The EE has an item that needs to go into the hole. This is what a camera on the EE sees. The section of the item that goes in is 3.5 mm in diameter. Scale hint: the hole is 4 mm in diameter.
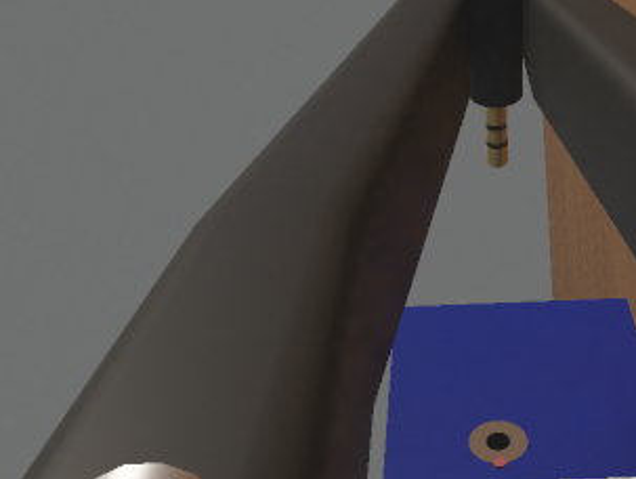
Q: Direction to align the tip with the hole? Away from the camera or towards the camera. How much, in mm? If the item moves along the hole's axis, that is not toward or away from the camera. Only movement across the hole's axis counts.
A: towards, 21.2 mm

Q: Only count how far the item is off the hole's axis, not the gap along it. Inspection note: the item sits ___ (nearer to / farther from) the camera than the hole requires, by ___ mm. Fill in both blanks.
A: Farther from, 21.2 mm
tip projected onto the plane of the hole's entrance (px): x=500, y=356
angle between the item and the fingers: 79°
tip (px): x=497, y=163
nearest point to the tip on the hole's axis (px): x=494, y=228

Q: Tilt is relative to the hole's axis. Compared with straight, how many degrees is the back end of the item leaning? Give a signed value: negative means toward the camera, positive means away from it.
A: -11°

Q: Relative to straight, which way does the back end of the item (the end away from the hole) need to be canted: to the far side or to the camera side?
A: Far side
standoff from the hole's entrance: 38.0 mm
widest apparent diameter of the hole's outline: 25 px
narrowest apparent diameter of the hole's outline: 18 px
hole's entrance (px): x=498, y=441
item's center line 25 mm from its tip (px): x=494, y=32
